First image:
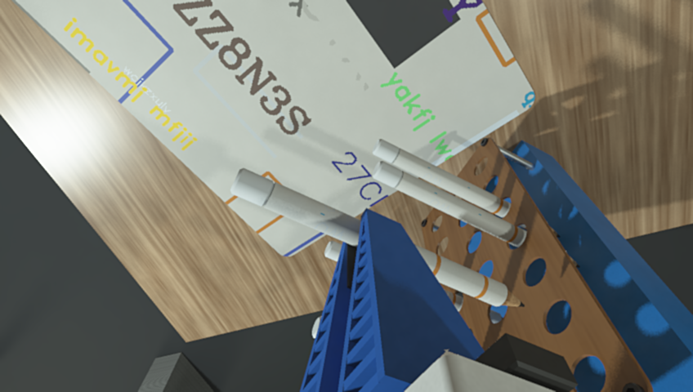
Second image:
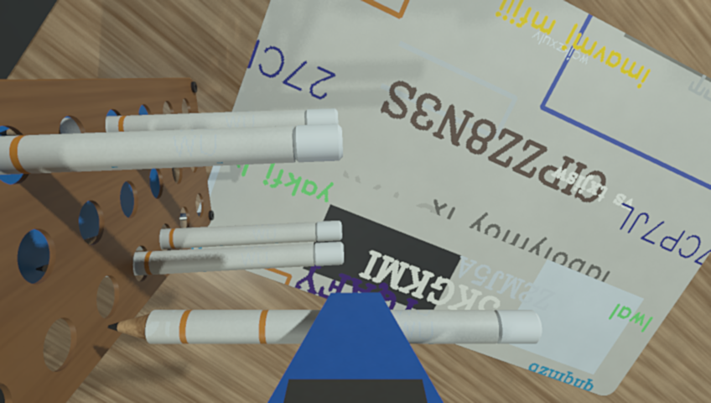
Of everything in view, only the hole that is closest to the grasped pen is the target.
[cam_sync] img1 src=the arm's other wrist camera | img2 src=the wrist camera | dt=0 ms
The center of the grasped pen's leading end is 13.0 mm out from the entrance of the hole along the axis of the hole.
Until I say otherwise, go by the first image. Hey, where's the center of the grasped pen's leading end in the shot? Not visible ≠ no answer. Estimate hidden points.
[523, 305]
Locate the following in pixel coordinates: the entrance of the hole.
[556, 316]
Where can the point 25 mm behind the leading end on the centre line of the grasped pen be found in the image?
[475, 284]
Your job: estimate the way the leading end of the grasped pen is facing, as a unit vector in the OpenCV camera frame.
[0.88, 0.40, 0.25]
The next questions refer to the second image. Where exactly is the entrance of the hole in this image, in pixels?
[61, 344]
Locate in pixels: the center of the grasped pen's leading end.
[108, 326]
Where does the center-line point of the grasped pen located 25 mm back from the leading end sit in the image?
[193, 326]
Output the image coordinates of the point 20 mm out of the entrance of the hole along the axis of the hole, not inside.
[131, 339]
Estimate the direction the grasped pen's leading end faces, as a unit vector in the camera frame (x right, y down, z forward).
[-1.00, 0.00, 0.00]
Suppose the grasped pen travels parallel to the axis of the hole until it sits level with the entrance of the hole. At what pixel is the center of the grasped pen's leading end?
[63, 329]
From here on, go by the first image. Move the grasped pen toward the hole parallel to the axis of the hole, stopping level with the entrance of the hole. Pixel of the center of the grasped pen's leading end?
[549, 317]
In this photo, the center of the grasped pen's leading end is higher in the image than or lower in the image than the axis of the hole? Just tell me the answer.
Lower
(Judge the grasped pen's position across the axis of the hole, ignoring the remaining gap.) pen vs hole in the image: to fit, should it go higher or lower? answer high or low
high
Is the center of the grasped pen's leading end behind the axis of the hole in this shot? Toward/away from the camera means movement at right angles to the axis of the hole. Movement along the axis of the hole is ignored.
Yes
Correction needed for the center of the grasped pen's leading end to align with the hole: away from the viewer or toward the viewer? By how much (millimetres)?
4 mm toward
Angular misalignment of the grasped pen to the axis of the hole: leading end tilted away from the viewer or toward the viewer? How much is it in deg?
4° away
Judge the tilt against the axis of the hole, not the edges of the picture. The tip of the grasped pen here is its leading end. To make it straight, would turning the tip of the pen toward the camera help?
Yes
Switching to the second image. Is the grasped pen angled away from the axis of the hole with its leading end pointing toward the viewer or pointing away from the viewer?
Away
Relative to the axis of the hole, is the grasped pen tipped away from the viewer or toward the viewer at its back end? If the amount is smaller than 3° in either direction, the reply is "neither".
neither
